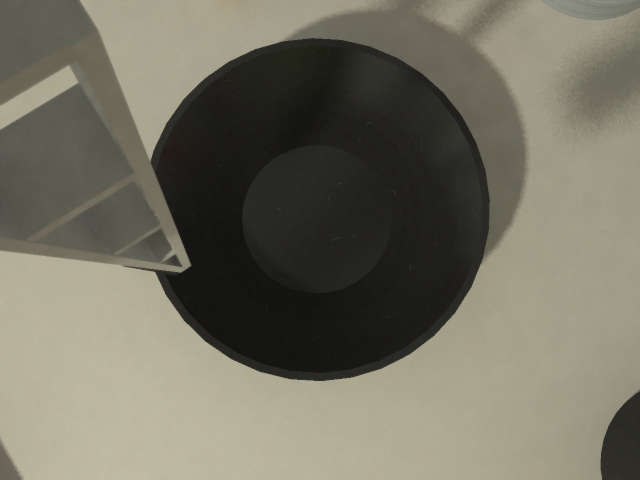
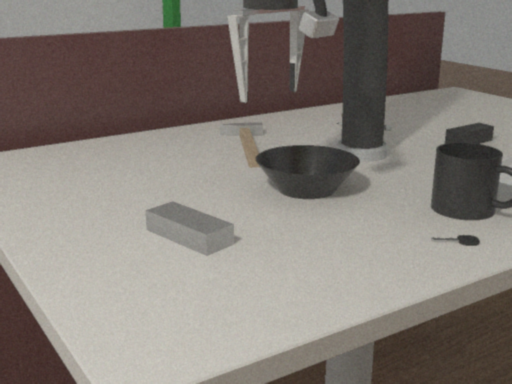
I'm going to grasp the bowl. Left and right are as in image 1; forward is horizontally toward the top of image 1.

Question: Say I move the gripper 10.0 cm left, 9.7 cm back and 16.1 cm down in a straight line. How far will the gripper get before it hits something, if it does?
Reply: About 17.1 cm
